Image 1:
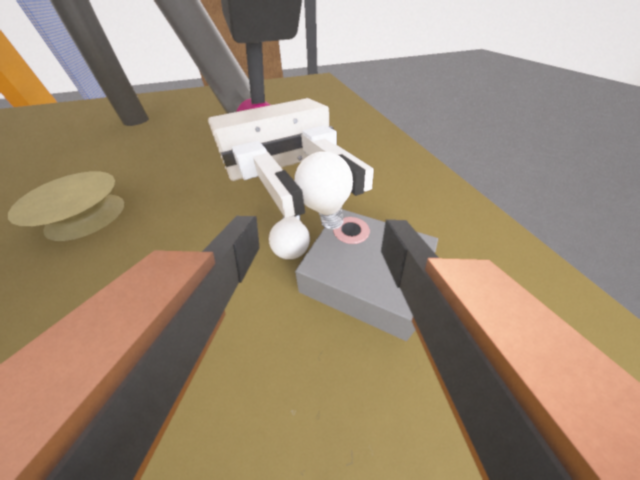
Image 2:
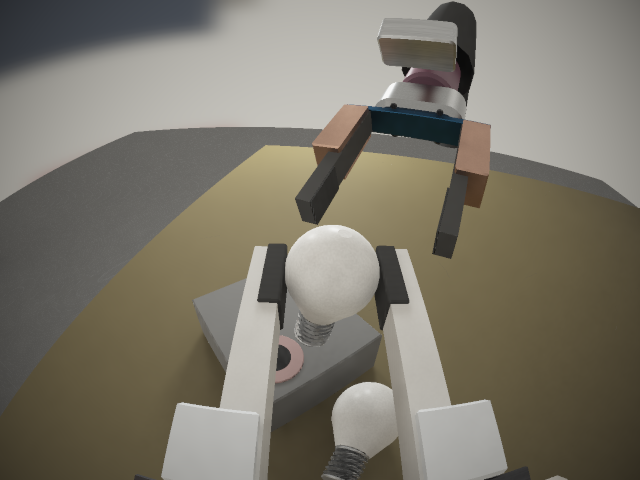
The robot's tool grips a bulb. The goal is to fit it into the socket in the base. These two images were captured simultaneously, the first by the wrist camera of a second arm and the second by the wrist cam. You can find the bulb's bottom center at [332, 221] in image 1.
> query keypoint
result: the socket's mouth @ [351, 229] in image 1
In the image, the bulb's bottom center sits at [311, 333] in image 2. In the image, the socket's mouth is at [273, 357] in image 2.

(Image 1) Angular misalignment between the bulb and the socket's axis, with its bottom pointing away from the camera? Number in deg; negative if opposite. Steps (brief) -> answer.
Bottom at [332, 221]
50 mm back along its center line: [319, 167]
If it were straight, that would be at [334, 162]
The difference has a component of 4.4 px toward the camera
At about 0.89 px/mm, that's 4.4 / 0.89 = 4.9 mm
Its top leans asin(4.9 / 50) = 6° that way, so its bottom points away from the camera
=> +6
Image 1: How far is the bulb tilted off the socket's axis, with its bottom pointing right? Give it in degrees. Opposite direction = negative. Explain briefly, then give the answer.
Bottom at [332, 221]
50 mm back along its center line: [319, 167]
If it were straight, that would be at [334, 162]
The difference has a component of 14.6 px left
At about 1.65 px/mm, that's 14.6 / 1.65 = 8.8 mm
Its top leans asin(8.8 / 50) = 10° that way, so its bottom points right
=> +10
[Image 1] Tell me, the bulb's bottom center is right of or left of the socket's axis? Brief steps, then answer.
Bottom at [332, 221], socket at [351, 229]
Gap along the axis ≈ 18.5 mm
Pushed straight in, it lands at [332, 237]
Its miss has a component of 18.0 px left
Scale that way ≈ 1.2 px/mm
Offset = 18.0 / 1.2 = 15.0 mm
=> left
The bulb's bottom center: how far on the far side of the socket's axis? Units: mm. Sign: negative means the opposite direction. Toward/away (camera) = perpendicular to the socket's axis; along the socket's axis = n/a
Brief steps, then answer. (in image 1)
Image 1: bottom at [332, 221], socket at [351, 229]
Image 2: bottom at [311, 333], socket at [273, 357]
Let g be the gap along the axis, d the offset away from image 1's camera, and s the offset to the right in image 1
s ≈ -15.0 mm
In image 1 it looks 4.2 mm out along the axis: 0.7 g + 0.71 d + 0.04 s = 4.2
In image 2 it looks 8.6 mm out along the axis: 0.58 g - 0.57 d + 0.58 s = 8.6
Solving: g = 18.5 mm, d = -11.5 mm
=> -11.5
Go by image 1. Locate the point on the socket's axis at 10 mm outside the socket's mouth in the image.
[352, 220]
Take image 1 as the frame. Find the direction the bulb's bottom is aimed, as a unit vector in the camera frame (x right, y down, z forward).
[0.22, 0.60, 0.77]
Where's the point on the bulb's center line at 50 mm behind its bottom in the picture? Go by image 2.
[340, 248]
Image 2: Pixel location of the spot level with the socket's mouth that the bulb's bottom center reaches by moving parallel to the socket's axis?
[311, 356]
